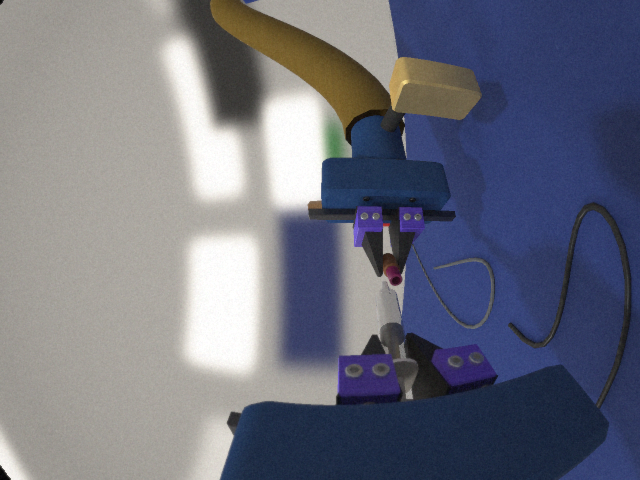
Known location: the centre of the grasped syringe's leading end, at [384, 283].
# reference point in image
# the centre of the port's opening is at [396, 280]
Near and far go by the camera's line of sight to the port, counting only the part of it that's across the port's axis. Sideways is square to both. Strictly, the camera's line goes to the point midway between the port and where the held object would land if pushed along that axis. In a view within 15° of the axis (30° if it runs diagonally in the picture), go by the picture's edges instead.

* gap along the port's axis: 0 mm
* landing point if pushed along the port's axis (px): [384, 283]
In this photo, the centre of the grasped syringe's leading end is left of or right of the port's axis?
left
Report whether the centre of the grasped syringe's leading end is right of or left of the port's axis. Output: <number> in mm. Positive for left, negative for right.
8
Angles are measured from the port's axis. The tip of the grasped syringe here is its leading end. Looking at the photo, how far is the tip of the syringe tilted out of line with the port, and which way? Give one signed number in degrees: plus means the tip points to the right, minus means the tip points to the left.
5°
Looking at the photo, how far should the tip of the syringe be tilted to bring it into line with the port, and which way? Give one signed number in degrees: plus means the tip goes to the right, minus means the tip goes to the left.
-5°
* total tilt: 5 degrees
